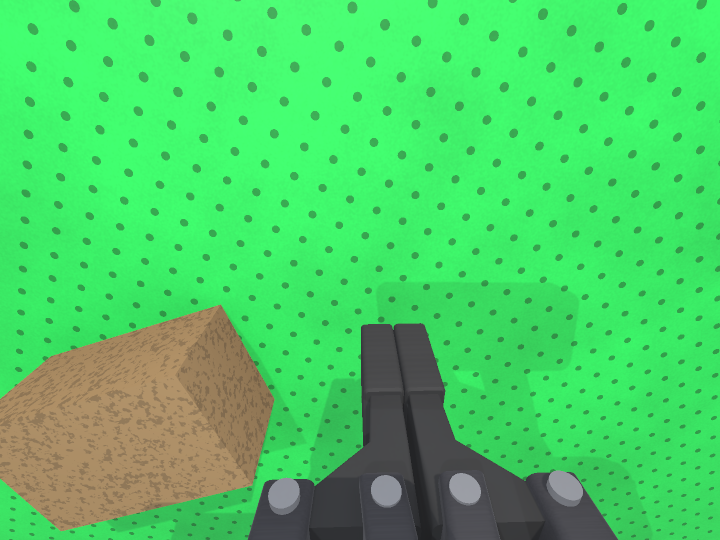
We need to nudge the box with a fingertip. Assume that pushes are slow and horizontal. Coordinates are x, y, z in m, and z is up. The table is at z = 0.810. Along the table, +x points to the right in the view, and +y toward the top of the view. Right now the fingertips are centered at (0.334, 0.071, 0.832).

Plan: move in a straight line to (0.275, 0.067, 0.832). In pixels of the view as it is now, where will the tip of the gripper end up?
(179, 374)

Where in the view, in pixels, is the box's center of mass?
(142, 415)

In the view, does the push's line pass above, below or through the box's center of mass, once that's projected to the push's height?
Above it

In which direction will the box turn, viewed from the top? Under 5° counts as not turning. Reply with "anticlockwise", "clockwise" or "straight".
anticlockwise

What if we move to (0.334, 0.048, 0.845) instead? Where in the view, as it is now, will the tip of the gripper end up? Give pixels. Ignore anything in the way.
(392, 456)
